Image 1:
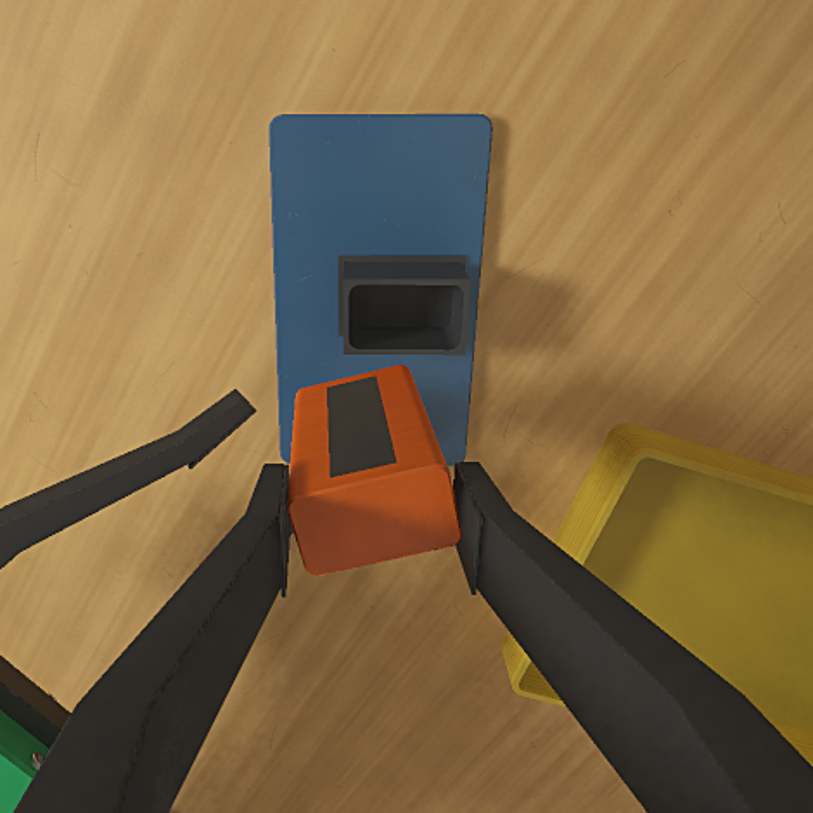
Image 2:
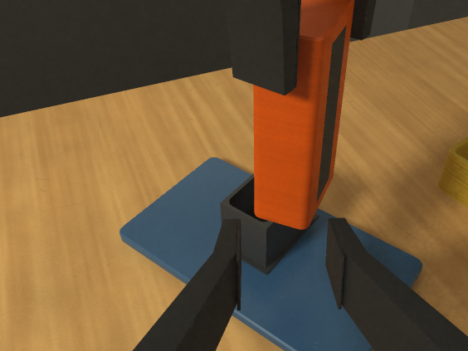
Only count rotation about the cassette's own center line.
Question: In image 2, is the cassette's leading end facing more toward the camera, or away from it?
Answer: away

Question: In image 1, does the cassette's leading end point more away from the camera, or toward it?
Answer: away

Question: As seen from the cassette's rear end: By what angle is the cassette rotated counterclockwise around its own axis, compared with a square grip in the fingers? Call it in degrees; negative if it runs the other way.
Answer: 13.8
